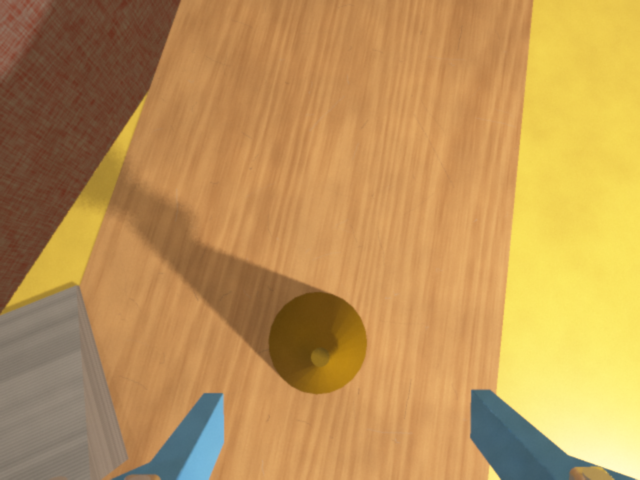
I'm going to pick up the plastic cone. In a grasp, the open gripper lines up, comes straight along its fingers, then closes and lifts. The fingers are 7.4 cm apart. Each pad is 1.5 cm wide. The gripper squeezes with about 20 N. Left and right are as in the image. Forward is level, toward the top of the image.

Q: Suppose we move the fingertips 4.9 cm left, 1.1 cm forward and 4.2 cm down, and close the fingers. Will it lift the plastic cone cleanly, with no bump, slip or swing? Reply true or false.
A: false

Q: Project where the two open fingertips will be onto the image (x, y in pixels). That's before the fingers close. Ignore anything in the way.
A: [132, 362] and [309, 360]

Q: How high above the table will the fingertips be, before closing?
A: 5.7 cm

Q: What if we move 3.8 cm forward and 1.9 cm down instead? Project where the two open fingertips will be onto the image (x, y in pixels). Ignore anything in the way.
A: [242, 293] and [439, 291]

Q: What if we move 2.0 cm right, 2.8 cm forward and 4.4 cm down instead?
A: [297, 319] and [465, 317]

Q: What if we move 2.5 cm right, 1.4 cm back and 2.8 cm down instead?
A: [308, 436] and [507, 433]

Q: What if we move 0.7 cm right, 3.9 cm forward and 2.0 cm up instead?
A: [240, 281] and [516, 279]

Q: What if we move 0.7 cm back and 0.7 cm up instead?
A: [216, 454] and [483, 449]

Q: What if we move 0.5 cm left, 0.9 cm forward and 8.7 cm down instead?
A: [255, 355] and [391, 354]
